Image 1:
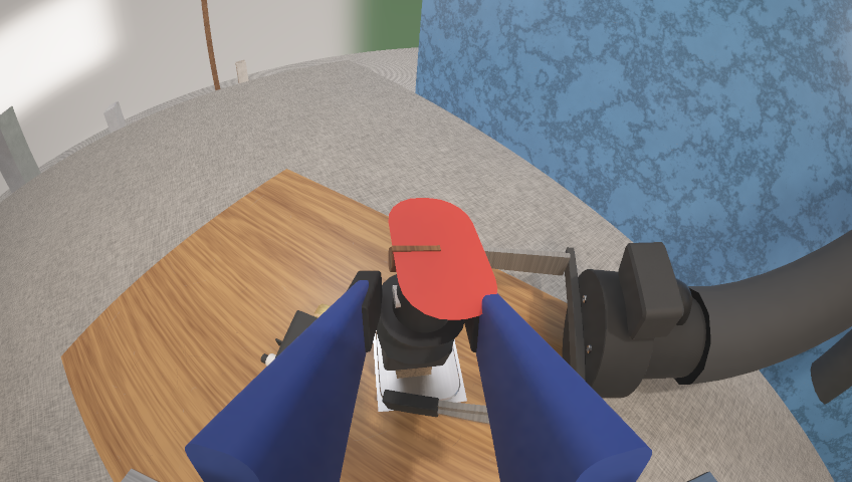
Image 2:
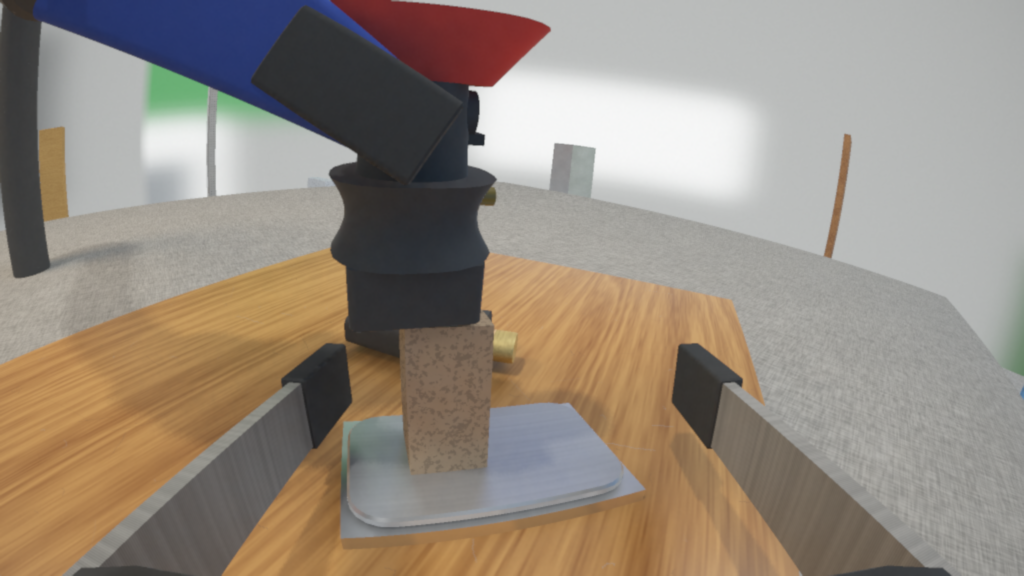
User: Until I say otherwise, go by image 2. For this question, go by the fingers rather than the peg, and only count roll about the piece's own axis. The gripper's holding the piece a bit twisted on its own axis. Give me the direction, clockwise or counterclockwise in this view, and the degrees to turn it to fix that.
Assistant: Clockwise, 11°
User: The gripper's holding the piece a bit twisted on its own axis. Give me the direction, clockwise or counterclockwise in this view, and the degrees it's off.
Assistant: Counterclockwise, 11°
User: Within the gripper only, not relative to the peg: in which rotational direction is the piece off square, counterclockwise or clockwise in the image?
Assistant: Counterclockwise
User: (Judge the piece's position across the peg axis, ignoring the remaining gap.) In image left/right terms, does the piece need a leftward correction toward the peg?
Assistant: No
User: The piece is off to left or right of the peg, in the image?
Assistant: Left
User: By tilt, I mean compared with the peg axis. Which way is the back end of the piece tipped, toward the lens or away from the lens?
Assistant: Toward the lens
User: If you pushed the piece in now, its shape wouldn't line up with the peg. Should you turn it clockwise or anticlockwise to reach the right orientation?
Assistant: Turn it clockwise.
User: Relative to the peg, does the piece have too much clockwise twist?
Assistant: No.
